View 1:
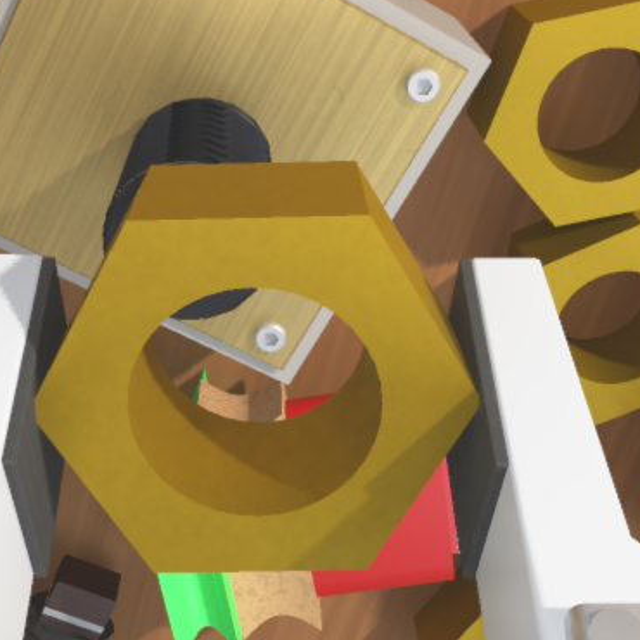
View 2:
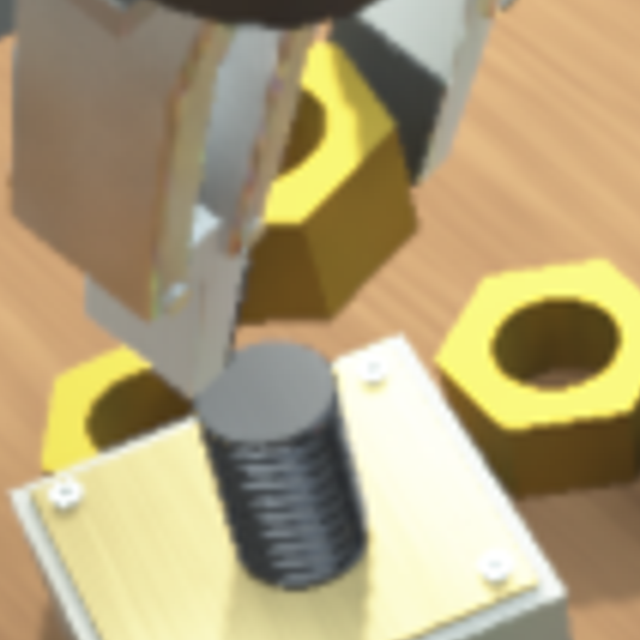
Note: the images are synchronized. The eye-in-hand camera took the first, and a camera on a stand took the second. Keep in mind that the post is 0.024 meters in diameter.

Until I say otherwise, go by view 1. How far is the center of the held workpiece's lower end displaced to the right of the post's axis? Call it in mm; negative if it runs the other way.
10
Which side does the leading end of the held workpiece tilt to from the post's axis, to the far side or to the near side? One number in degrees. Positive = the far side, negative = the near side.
3
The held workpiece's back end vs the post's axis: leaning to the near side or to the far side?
Near side
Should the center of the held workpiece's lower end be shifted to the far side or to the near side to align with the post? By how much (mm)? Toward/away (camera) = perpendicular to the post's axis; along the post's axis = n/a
Far side, 1 mm
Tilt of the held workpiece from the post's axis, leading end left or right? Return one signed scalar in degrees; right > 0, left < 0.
1
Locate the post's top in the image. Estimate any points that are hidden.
(186, 245)
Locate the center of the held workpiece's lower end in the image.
(258, 325)
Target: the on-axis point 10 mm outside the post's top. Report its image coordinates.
(181, 275)
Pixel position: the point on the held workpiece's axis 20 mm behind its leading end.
(255, 405)
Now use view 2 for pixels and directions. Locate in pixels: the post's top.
(265, 391)
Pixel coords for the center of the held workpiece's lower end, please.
(277, 236)
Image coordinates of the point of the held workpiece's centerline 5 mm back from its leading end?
(269, 212)
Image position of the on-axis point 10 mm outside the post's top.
(253, 346)
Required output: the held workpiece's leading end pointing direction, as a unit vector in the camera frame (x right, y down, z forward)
[0.11, 0.64, 0.76]
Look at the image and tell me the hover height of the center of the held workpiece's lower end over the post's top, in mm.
25 mm
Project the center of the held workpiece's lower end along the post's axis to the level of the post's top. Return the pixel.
(305, 351)
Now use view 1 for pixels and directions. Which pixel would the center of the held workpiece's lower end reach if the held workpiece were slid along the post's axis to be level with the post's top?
(260, 245)
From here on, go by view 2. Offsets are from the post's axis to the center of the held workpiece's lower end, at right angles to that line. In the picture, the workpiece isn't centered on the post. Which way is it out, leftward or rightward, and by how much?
Rightward, 8 mm
